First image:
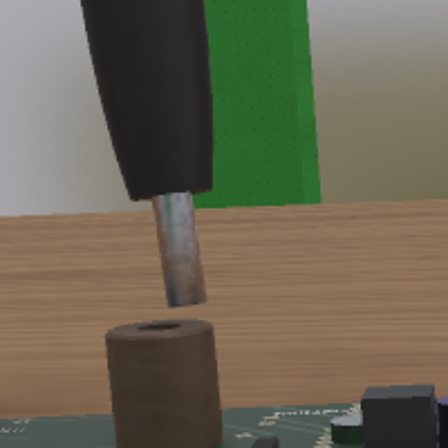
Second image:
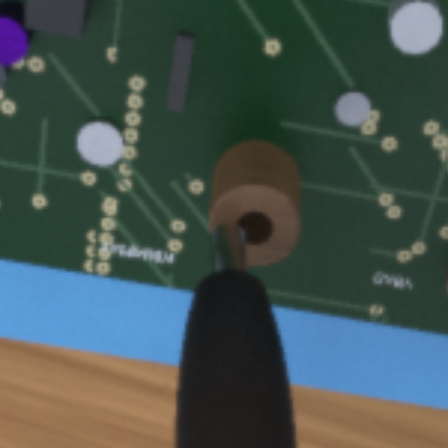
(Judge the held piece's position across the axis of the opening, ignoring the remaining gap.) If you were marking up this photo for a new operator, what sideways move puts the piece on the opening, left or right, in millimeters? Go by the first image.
Left, 3.3 mm
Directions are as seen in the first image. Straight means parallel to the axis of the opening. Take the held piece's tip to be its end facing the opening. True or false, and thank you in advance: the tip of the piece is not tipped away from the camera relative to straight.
True
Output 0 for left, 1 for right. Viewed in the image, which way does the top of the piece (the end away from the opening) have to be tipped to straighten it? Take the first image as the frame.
1
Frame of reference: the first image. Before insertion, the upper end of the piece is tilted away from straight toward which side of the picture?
Left
